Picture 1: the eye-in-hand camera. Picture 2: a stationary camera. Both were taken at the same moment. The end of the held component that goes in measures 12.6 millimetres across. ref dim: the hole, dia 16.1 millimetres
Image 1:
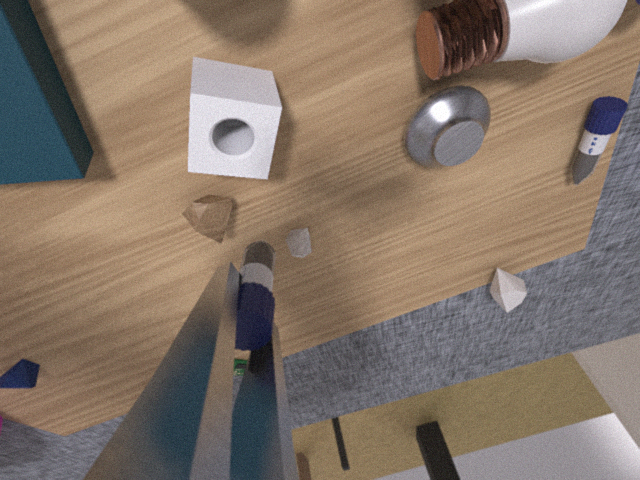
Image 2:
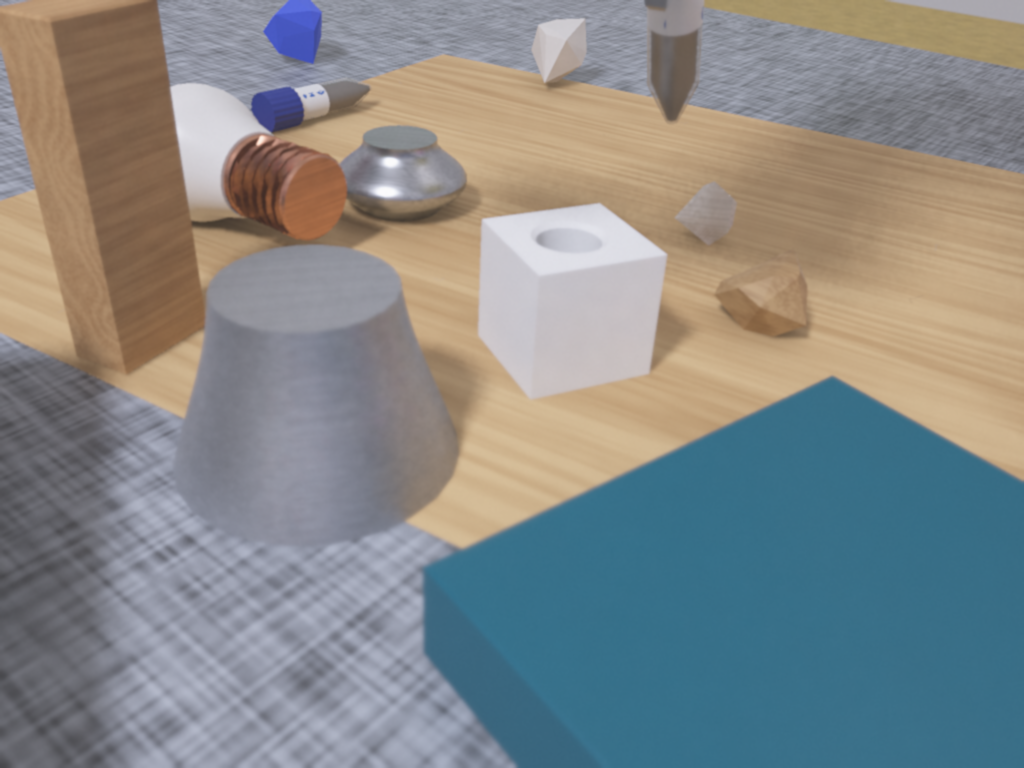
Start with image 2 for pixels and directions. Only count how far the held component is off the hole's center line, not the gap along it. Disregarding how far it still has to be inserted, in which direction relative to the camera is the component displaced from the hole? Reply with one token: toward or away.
away
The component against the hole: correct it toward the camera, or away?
toward the camera
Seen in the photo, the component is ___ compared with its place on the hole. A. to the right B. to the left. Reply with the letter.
A
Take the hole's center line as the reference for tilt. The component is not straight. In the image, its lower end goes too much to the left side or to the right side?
right
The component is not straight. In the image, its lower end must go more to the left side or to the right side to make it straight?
left
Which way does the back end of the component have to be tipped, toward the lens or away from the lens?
Away from the lens
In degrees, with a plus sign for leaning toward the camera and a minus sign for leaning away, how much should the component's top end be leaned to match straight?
-19°
